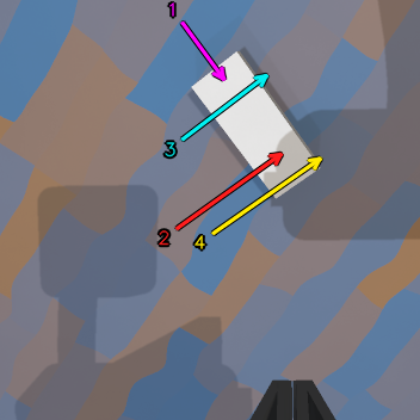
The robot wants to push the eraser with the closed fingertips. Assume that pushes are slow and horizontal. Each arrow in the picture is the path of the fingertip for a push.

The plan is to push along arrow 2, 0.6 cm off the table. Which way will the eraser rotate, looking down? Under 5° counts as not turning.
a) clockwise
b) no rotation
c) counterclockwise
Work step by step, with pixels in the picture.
The push goes from (177, 228) to (280, 154).
In the picture, it goes mostly right.
The center of mass is at (258, 126).
The push's line passes below the center of mass.
Pushing right, below the center of mass, turns it counterclockwise.
Answer: c
